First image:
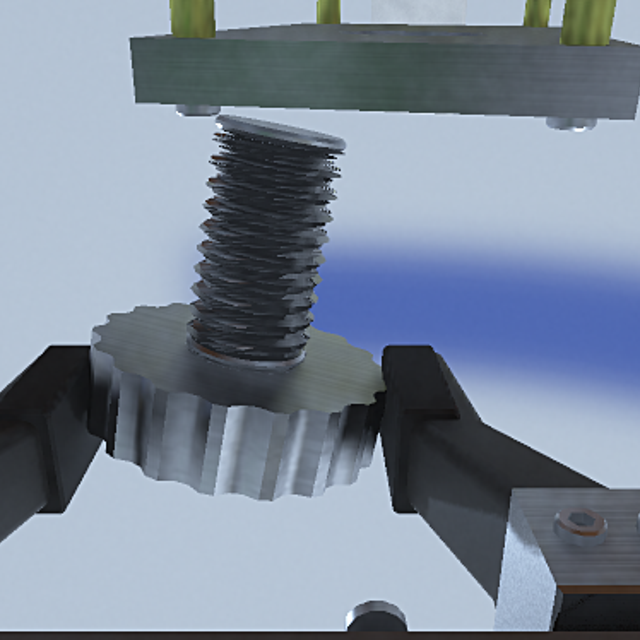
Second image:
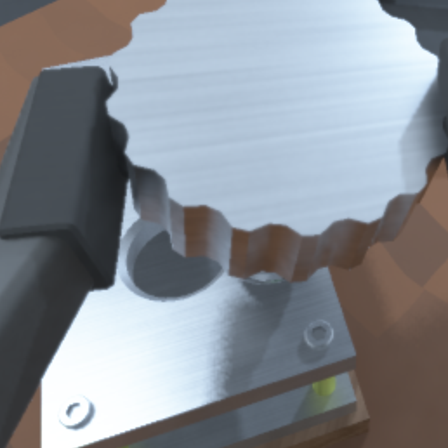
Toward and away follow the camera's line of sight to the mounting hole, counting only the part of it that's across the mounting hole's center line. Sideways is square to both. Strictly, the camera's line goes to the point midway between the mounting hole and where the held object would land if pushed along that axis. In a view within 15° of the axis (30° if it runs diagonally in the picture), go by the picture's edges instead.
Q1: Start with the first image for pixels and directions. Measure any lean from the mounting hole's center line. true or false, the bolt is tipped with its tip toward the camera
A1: false

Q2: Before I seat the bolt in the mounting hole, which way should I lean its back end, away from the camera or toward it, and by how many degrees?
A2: Away from the camera, by 6 degrees.

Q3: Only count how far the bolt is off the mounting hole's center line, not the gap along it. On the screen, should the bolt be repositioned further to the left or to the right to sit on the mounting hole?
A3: It should be repositioned further to the right.

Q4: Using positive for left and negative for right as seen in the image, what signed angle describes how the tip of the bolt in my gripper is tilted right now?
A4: -10°

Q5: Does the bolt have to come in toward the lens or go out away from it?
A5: out
